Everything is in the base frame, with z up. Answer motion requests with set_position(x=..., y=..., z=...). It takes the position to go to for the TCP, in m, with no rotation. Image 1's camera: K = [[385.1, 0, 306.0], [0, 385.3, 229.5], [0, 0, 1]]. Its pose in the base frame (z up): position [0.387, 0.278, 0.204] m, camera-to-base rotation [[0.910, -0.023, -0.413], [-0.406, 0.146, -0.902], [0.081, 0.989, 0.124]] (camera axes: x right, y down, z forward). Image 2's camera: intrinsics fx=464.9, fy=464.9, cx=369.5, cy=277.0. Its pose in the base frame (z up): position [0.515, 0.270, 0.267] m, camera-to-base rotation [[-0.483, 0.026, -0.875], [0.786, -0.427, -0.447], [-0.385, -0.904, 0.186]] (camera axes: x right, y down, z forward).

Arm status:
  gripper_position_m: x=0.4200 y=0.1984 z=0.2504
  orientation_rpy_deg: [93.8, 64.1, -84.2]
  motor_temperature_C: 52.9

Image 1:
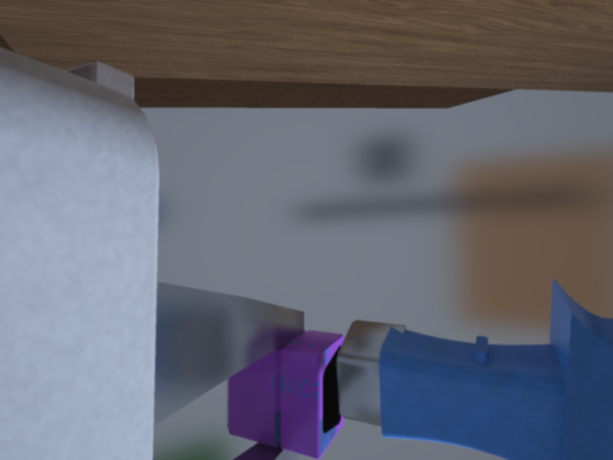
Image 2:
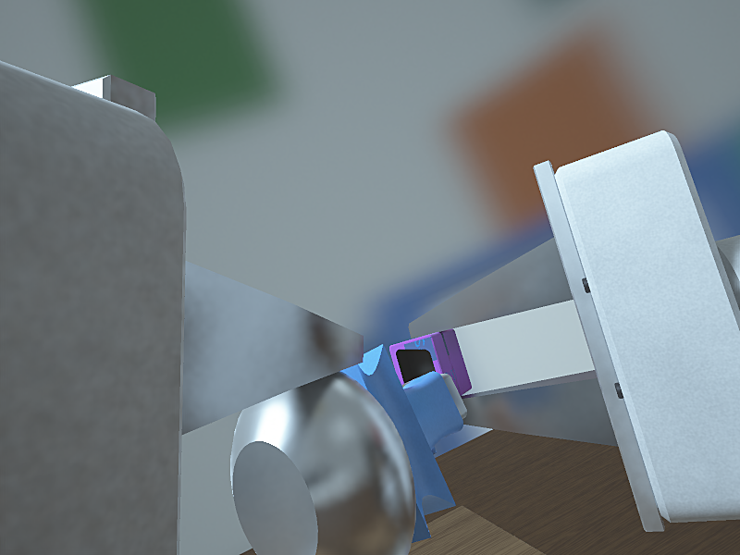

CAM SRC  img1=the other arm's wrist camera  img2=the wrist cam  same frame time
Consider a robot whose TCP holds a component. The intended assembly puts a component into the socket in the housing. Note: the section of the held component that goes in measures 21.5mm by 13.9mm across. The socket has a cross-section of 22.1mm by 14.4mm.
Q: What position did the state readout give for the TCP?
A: x=0.4200 y=0.1984 z=0.2504
